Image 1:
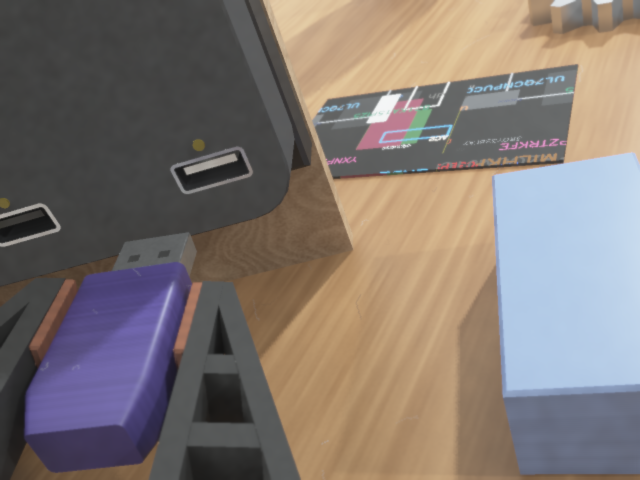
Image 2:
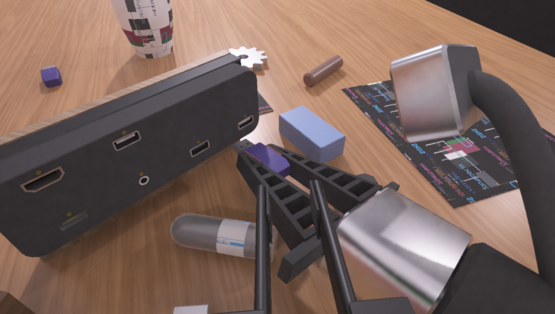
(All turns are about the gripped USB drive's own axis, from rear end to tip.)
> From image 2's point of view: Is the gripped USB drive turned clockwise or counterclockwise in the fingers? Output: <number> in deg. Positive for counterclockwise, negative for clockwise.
12
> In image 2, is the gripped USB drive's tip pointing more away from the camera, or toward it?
Away
